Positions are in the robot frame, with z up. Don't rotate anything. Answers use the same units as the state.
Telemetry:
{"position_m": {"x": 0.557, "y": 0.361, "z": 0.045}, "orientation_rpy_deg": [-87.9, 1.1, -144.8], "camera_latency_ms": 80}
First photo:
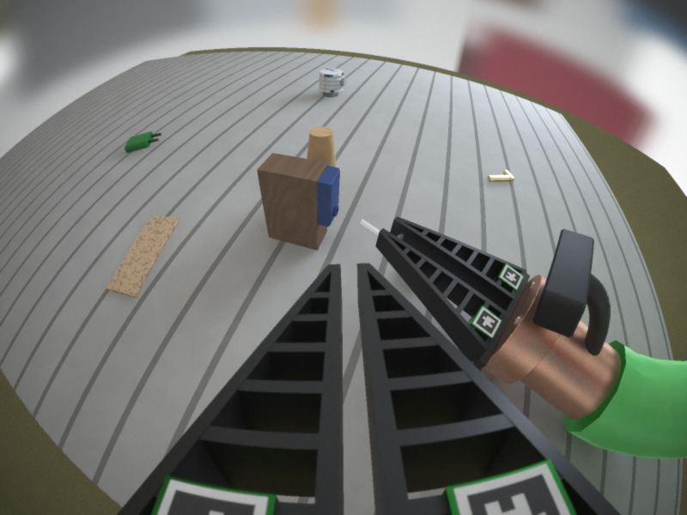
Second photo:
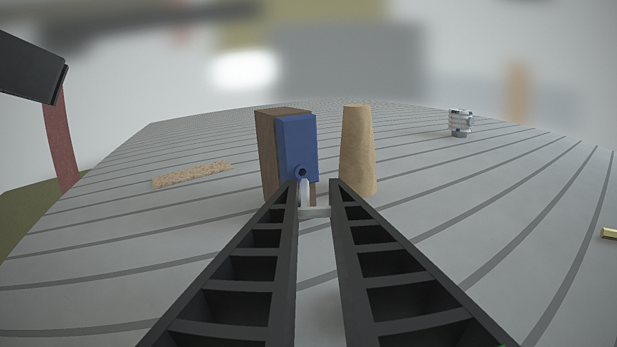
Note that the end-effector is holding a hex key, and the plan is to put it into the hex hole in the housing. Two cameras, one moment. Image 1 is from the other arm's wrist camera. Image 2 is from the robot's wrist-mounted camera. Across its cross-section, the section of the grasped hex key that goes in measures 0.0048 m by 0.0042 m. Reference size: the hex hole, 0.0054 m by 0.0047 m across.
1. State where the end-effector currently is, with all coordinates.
{"x": 0.557, "y": 0.361, "z": 0.045}
